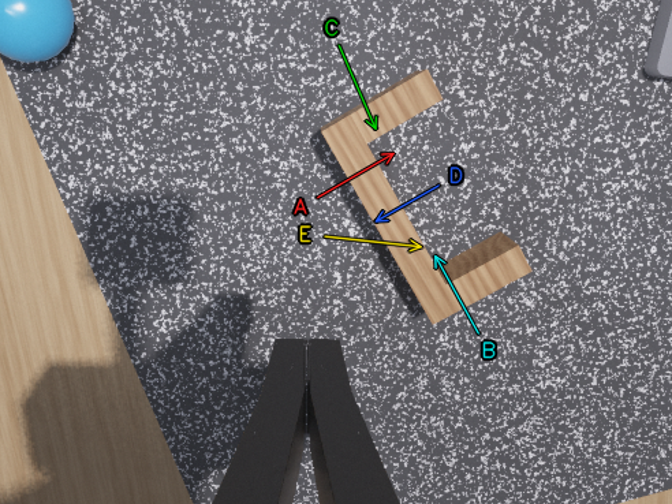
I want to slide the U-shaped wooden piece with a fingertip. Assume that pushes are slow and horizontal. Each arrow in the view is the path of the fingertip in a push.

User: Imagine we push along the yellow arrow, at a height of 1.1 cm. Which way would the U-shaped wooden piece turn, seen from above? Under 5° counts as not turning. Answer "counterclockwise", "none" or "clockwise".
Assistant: counterclockwise
